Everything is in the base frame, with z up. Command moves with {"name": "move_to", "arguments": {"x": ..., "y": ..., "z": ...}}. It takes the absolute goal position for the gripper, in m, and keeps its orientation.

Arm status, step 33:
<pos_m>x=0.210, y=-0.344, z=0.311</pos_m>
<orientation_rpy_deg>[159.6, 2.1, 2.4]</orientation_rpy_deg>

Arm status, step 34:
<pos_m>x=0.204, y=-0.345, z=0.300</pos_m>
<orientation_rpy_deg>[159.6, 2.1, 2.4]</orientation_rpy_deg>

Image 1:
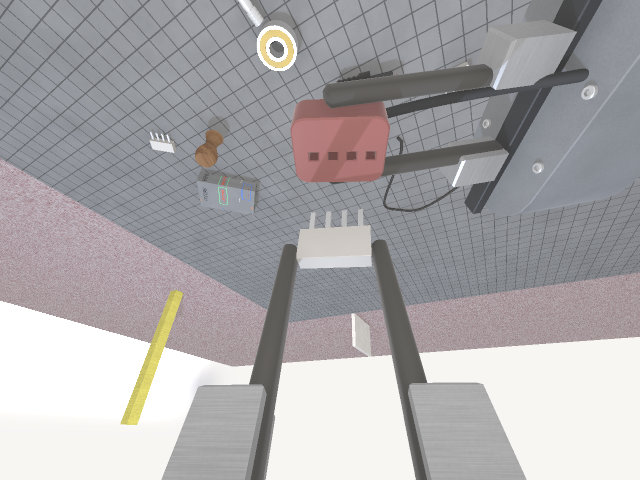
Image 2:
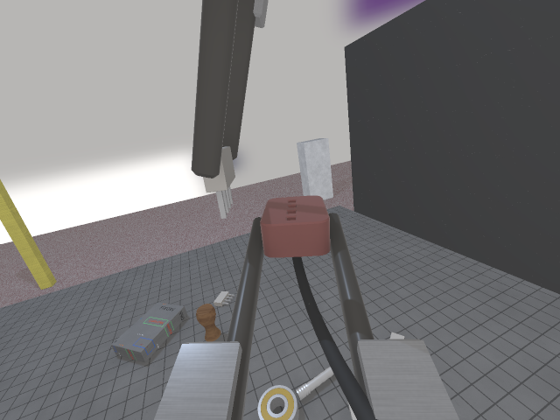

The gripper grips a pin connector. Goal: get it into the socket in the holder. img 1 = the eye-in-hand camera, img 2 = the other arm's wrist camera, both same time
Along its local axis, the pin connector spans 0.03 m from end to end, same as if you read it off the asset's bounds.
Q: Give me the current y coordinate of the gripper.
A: -0.345

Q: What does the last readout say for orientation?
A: [159.6, 2.1, 2.4]

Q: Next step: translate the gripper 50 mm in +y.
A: {"name": "move_to", "arguments": {"x": 0.204, "y": -0.295, "z": 0.300}}

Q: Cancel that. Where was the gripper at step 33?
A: x=0.210, y=-0.344, z=0.311
